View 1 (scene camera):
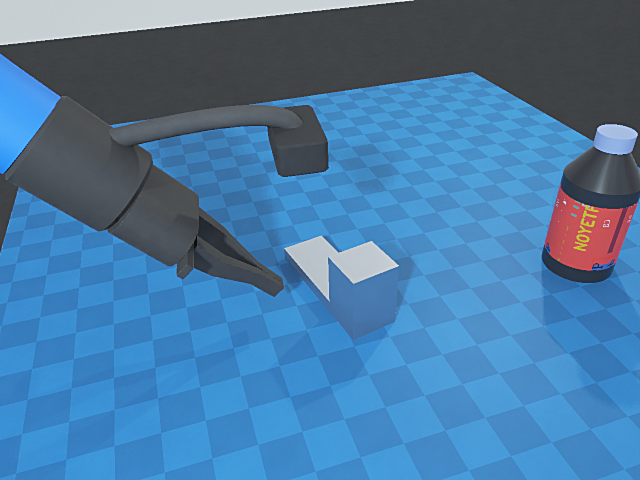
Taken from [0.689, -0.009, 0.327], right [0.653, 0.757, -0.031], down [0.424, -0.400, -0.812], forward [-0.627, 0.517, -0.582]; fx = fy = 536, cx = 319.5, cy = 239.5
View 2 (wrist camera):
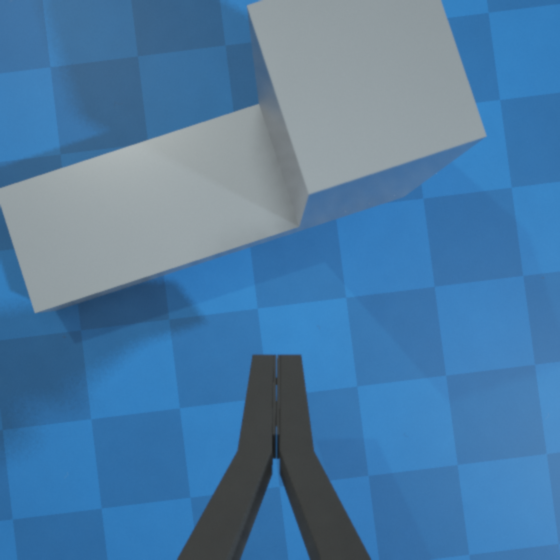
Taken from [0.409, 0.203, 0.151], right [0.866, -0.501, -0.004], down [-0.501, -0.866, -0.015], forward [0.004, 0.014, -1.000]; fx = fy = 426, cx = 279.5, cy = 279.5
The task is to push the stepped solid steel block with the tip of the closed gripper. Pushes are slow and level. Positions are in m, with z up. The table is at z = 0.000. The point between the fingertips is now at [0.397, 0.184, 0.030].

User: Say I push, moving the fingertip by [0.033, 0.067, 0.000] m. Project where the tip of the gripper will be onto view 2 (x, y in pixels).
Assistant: [261, 105]

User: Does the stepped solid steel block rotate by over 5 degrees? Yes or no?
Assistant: No
